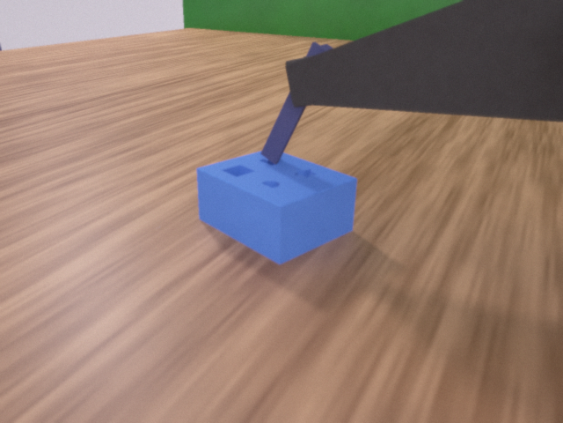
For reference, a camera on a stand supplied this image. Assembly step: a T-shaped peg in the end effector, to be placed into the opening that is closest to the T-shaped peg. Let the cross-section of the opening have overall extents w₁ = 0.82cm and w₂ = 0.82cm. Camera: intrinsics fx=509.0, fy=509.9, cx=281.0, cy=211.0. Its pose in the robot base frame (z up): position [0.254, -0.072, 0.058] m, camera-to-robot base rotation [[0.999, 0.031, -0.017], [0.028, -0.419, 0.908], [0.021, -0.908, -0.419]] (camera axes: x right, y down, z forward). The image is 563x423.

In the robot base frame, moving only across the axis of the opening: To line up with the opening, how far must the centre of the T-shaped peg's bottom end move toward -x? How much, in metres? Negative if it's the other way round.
0.0000
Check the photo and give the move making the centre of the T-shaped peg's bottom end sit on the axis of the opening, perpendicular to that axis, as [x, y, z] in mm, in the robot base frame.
[0.0, 0.1, 0.0]
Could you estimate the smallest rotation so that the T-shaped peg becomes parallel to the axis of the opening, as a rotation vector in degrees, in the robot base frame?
[-12, -22, 0]
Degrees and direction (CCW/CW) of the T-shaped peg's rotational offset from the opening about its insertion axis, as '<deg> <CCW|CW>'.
18 CCW
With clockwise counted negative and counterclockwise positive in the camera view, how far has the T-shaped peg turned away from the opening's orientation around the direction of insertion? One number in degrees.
+18°
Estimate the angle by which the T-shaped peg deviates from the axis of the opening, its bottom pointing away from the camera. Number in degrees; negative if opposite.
13
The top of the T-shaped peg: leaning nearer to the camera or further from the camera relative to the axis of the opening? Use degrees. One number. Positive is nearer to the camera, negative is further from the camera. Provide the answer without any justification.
13
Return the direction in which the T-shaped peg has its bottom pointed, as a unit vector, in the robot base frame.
[-0.38, 0.20, -0.90]
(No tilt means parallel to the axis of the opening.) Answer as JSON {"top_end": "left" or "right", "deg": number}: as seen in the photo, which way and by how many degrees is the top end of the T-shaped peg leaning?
{"top_end": "right", "deg": 22}
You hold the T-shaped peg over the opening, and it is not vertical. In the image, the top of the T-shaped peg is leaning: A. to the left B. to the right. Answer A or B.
B
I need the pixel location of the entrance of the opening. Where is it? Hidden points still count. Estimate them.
[272, 160]
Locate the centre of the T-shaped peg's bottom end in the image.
[272, 156]
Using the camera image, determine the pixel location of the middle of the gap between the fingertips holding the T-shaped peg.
[300, 81]
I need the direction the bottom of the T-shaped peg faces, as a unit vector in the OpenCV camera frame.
[-0.39, 0.73, 0.57]
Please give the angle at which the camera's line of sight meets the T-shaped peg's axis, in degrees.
61
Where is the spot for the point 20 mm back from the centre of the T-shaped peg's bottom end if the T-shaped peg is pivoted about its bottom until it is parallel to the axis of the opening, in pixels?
[273, 108]
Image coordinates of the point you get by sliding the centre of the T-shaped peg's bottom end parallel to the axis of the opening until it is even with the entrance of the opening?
[272, 160]
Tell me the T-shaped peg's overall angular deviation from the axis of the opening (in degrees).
25
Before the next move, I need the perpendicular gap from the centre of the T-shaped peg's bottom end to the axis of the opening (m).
0.0001
